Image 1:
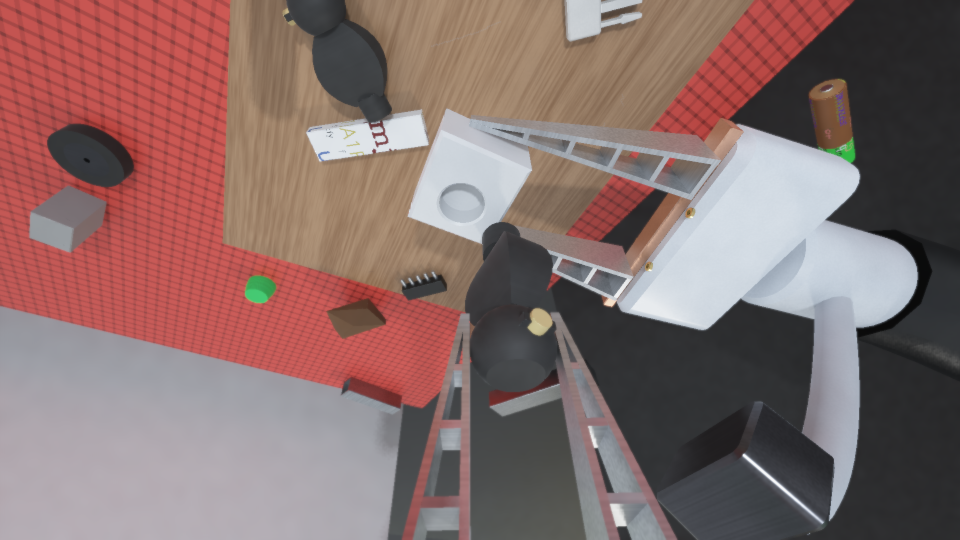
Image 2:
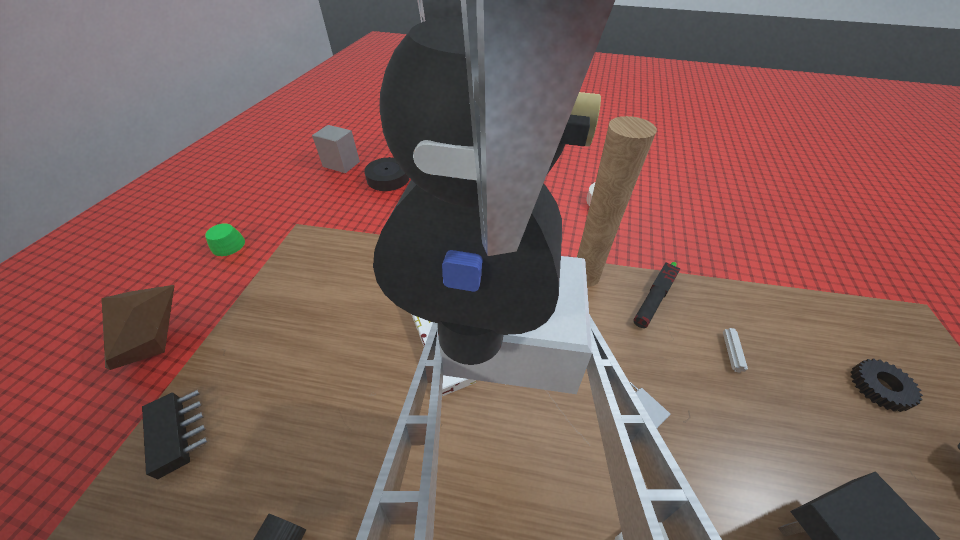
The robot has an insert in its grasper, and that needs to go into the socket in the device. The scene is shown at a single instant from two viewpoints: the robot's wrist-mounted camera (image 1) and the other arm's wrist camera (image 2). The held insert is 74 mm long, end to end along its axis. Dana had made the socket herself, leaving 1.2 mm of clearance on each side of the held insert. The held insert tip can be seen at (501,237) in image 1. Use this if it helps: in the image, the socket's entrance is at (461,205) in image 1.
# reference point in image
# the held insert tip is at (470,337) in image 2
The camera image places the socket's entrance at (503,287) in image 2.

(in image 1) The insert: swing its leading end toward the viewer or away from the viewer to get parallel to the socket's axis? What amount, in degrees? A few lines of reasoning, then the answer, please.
If it were straight, the insert would be seen about 37° from end-on
It's seen about 37° from end-on
Its back end leans 37 - 37 = 0°
So: 0 degrees
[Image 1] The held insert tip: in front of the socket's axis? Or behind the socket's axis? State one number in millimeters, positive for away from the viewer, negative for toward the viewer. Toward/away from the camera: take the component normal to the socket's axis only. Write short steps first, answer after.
Image 1: leading end at (501,237), socket at (461,205)
Image 2: leading end at (470,337), socket at (503,287)
Let g be the gap along the axis, d the offset away from image 1's camera, and s the offset to the right in image 1
s ≈ 18.1 mm
In image 1 it looks 12.3 mm out along the axis: 0.54 g + 0.84 d - 0.08 s = 12.3
In image 2 it looks -14.6 mm out along the axis: 0.69 g - 0.25 d - 0.68 s = -14.6
Solving: g = 2.1 mm, d = 15.0 mm
So: 15.0
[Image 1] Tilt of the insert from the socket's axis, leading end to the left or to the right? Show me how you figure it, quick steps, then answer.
Leading end at (501,237)
50 mm back along its center line: (509,319)
If it were straight, that would be at (503,320)
The difference has a component of 5.9 px to the right
At about 2.75 px/mm, that's 5.9 / 2.75 = 2.1 mm
Its back end leans asin(2.1 / 50) = 2° that way, so its leading end points to the left
So: Left
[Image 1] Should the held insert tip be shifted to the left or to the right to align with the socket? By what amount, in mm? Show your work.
Leading end at (501,237), socket at (461,205)
Gap along the axis ≈ 2.1 mm
Pushed straight in, it lands at (501,234)
Its miss has a component of 40.0 px to the right
Scale that way ≈ 2.21 px/mm
Offset = 40.0 / 2.21 = 18.1 mm
So: 18.1 mm left
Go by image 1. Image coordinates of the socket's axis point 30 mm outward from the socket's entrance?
(457,248)
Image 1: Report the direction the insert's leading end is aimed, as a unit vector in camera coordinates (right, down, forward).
[-0.02, -0.66, 0.75]
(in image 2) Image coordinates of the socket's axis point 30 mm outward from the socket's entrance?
(509,210)
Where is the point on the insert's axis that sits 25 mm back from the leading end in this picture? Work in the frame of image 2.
(472,276)
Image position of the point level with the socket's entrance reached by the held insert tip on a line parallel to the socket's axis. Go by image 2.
(470,342)
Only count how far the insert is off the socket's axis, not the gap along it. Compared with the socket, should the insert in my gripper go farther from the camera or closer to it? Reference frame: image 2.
It should go farther from the camera.
